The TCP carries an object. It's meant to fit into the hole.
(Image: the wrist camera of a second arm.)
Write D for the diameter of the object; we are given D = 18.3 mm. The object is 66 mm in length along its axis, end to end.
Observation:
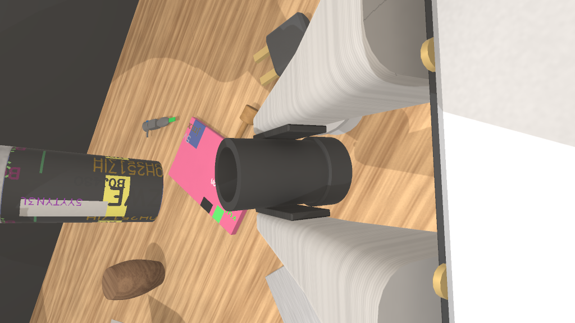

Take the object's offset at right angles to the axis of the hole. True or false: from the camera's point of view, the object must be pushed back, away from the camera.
True
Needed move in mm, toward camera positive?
-3.9 mm
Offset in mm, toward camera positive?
3.9 mm
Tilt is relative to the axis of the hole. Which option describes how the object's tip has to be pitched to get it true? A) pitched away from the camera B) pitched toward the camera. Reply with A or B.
B
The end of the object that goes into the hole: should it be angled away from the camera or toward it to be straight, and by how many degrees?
Toward the camera, 5°
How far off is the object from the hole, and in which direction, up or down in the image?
4.3 mm down
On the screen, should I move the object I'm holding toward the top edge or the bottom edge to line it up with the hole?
top
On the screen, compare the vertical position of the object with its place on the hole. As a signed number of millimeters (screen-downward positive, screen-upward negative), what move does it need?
-4.3 mm
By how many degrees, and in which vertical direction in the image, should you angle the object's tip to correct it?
7° up
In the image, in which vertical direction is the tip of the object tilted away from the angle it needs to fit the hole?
Down
